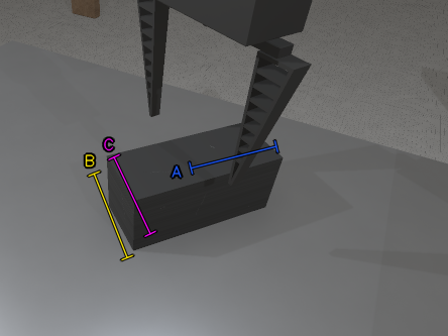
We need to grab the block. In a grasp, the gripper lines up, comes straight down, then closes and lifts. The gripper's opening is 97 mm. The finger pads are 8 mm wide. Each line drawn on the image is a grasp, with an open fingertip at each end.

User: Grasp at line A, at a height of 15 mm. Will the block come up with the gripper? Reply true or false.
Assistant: false
